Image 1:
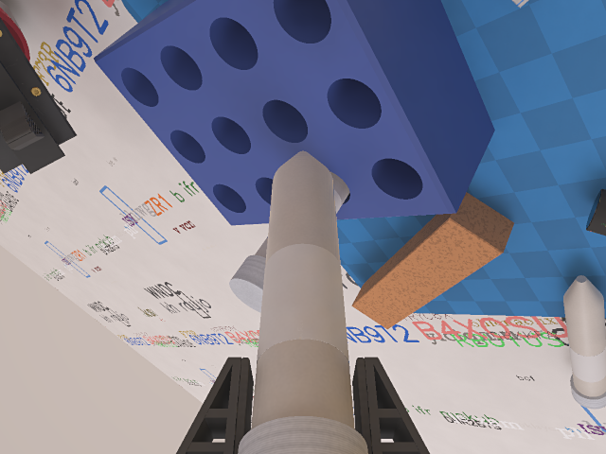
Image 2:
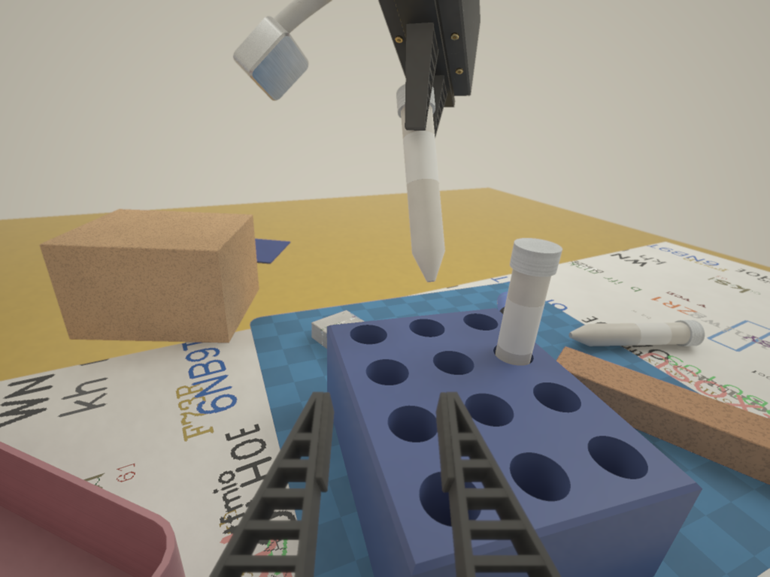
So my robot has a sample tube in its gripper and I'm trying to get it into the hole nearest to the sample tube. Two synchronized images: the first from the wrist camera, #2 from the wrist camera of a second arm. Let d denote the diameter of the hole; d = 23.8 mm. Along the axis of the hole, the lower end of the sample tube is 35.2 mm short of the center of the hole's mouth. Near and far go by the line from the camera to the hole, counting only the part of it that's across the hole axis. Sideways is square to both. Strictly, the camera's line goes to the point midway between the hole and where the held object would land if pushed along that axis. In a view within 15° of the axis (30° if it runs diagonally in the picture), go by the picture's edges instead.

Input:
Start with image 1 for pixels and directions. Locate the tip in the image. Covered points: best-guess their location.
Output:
[303, 157]
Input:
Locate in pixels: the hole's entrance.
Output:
[353, 104]
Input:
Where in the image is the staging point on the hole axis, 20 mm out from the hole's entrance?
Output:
[331, 135]
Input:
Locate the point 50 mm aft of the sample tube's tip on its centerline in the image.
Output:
[303, 244]
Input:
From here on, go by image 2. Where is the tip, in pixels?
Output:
[430, 281]
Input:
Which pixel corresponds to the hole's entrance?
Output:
[427, 327]
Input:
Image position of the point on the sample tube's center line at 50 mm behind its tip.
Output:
[424, 203]
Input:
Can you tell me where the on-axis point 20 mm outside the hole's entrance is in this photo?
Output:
[430, 300]
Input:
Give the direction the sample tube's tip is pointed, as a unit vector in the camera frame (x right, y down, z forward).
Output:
[0.07, 0.99, -0.12]
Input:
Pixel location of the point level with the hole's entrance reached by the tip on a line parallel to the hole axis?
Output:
[425, 330]
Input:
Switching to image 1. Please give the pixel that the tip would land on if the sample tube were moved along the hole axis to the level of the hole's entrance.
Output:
[345, 101]
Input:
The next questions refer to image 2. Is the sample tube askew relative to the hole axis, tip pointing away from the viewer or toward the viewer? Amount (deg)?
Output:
Toward, 31°
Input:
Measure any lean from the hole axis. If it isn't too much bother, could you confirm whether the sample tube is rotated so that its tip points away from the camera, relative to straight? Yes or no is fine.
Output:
No
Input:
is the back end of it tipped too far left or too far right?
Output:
left
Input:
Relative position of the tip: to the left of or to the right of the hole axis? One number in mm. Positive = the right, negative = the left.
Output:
-0.8
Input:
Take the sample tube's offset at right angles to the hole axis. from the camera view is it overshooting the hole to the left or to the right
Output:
to the left
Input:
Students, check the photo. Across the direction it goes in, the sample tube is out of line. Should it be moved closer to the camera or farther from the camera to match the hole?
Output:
Farther
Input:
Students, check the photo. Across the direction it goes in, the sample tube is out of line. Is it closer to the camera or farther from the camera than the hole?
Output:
Closer
